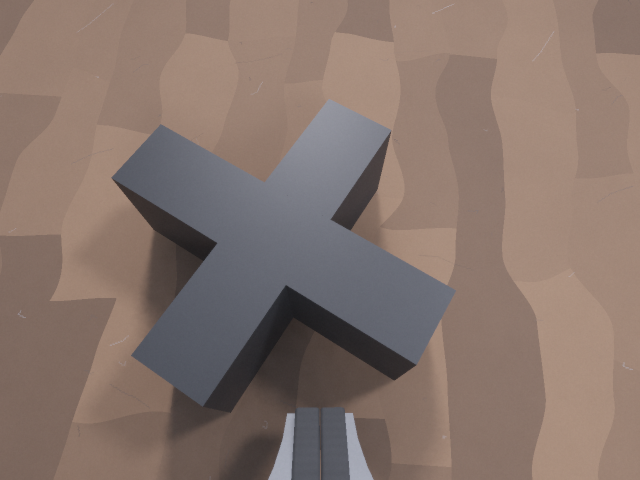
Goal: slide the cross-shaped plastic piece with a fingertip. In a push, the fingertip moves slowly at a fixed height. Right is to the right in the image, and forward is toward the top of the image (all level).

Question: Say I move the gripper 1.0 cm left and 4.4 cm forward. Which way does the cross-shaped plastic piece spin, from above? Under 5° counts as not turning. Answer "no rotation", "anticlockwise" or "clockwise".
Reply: no rotation

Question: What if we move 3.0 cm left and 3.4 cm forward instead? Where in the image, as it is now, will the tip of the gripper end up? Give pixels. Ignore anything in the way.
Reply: (216, 295)
